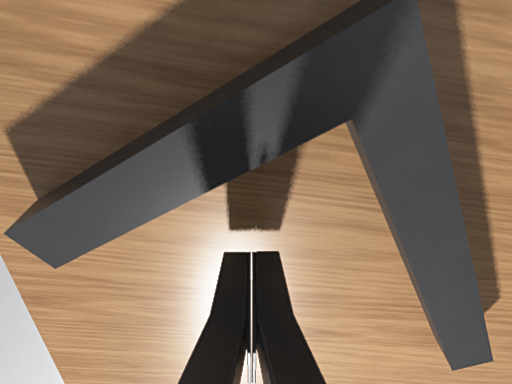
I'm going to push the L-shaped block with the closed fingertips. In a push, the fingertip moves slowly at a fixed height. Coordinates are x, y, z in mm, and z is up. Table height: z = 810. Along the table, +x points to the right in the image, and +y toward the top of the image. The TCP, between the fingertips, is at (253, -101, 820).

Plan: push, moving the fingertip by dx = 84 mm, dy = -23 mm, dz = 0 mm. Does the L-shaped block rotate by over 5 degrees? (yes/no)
yes
